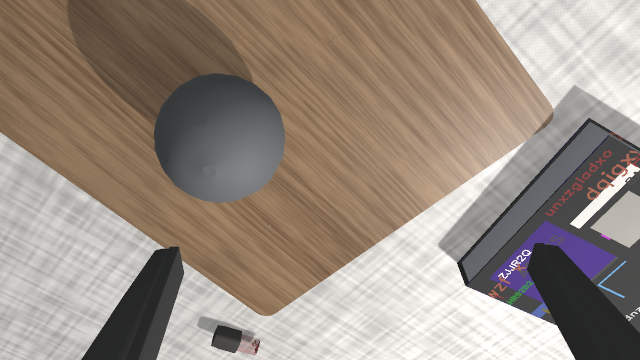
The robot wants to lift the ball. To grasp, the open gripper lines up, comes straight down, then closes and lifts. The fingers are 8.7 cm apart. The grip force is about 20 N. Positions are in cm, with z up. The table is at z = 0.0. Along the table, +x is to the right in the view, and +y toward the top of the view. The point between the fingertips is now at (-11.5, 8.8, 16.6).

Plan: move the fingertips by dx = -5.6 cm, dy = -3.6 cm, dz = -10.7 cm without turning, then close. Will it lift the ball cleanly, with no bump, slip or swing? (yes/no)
no
